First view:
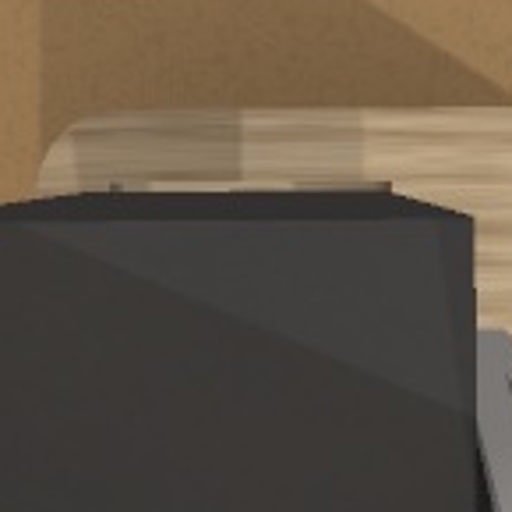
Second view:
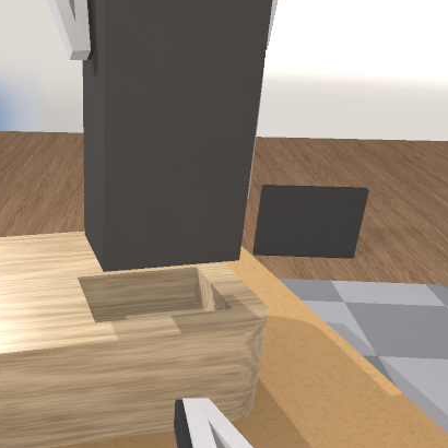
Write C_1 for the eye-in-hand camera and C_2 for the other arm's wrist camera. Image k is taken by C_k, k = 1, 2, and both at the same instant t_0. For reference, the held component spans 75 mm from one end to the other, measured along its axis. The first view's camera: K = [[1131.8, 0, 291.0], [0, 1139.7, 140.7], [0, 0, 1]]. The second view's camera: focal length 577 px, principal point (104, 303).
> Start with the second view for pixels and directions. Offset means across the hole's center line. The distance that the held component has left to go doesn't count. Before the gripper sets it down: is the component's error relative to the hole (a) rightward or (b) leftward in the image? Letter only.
a
